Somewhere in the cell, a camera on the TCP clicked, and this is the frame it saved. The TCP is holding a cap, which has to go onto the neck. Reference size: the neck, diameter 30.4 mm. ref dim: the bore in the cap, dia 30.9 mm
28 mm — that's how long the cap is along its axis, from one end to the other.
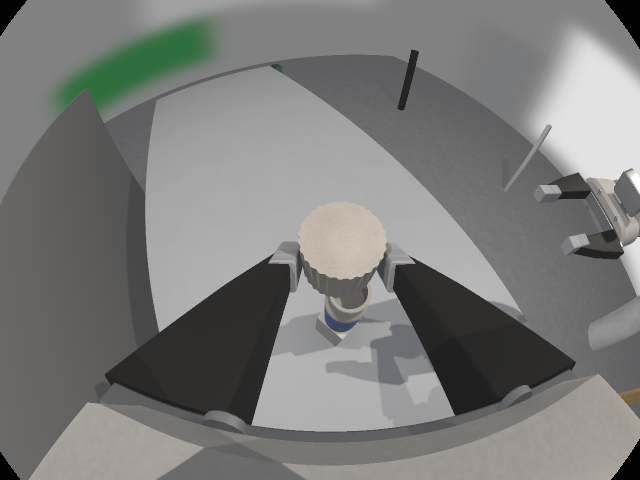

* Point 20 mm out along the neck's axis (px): (353, 282)
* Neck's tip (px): (350, 291)
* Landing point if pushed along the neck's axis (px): (334, 288)
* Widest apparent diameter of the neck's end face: 42 px
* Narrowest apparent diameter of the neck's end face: 40 px
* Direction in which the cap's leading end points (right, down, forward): [0.02, 0.47, 0.88]
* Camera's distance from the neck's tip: 16.2 cm
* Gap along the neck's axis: 43.6 mm
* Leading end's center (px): (338, 263)

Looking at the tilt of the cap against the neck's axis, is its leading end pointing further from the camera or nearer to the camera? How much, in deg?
0.0°
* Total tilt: 0.6°
